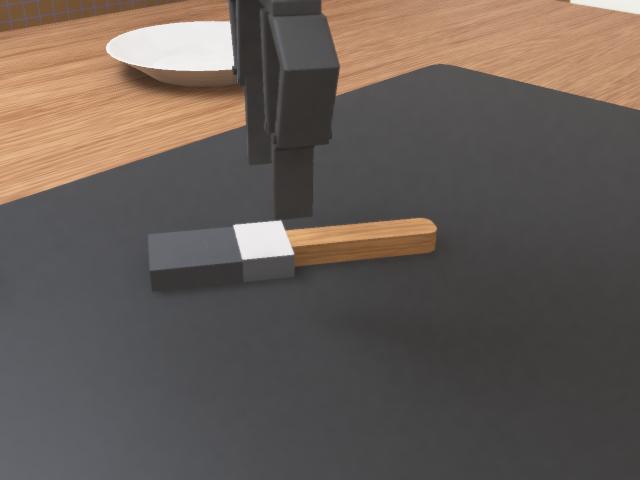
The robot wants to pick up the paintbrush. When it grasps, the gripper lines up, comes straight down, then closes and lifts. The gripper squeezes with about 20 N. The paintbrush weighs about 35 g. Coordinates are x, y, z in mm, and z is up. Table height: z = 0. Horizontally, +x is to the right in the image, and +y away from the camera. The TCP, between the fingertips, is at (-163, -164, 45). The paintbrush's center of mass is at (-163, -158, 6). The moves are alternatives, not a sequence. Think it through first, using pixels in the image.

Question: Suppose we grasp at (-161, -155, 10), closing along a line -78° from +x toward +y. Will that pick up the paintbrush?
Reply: Open fingertips: (273, 213) and (292, 267)
Their height above the table: 10 mm
Way in: clear.
The fingers overlap it by 3 mm from their tips.
Width at the pads: 37 mm
Once gripped, the pads press on it head-on.
Weight: about 35 g
Center of mass: (277, 249), 2 mm horizontally from the middle of where it's gripped
The pads can hold that.
Answer: Yes.

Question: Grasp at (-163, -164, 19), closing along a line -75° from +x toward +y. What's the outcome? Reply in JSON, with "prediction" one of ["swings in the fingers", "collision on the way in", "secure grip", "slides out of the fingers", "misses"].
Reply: Open fingertips: (266, 208) and (291, 262)
Their height above the table: 19 mm
Way in: clear.
Between the pads: nothing. They close 6 mm short of it.
Answer: {"prediction": "misses"}

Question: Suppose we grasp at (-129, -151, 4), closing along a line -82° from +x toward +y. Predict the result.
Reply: Open fingertips: (334, 221) and (353, 276)
Their height above the table: 4 mm
Way in: clear.
The fingers overlap it by 8 mm from their tips.
Width at the pads: 18 mm
Once gripped, the pads press on it head-on.
Weight: about 35 g
Center of mass: (277, 249), 36 mm horizontally from the middle of where it's gripped
The pads can hold that.
Answer: It's held firmly, and lifts cleanly.

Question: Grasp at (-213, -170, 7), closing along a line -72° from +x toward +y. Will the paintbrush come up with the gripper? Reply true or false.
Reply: Open fingertips: (171, 231) and (189, 288)
Their height above the table: 7 mm
Way in: clear.
The fingers overlap it by 5 mm from their tips.
Width at the pads: 38 mm
Once gripped, the pads press on it about 5° from head-on.
Weight: about 35 g
Center of mass: (277, 249), 51 mm horizontally from the middle of where it's gripped
The pads can hold that.
Answer: true

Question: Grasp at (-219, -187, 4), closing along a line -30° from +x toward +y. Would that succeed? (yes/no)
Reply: Open fingertips: (115, 264) and (210, 297)
Their height above the table: 4 mm
Way in: clear.
The fingers overlap it by 8 mm from their tips.
They meet a corner or a slope.
That's too steep for friction to hold.
Answer: no

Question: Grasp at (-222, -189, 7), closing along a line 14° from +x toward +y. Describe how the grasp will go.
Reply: Open fingertips: (90, 284) and (215, 269)
Their height above the table: 7 mm
Way in: a finger hits the paintbrush at (222, 252).
Answer: A finger hits the paintbrush on the way in.
